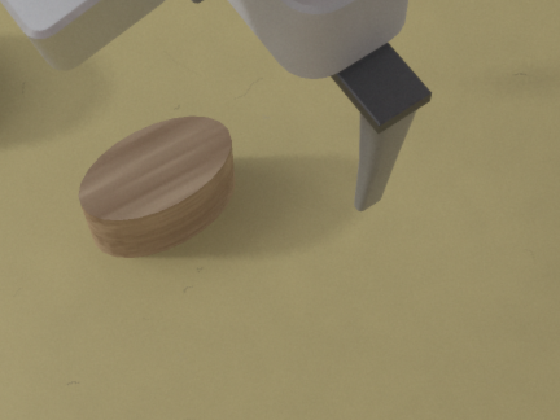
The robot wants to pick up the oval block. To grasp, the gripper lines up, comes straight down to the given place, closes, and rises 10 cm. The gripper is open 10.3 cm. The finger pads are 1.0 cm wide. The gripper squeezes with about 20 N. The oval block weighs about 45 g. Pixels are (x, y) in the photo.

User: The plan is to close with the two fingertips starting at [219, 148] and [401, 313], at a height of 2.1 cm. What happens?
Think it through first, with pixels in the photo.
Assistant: Way in: a finger hits the oval block at [211, 132].
Answer: A finger hits the oval block on the way in.
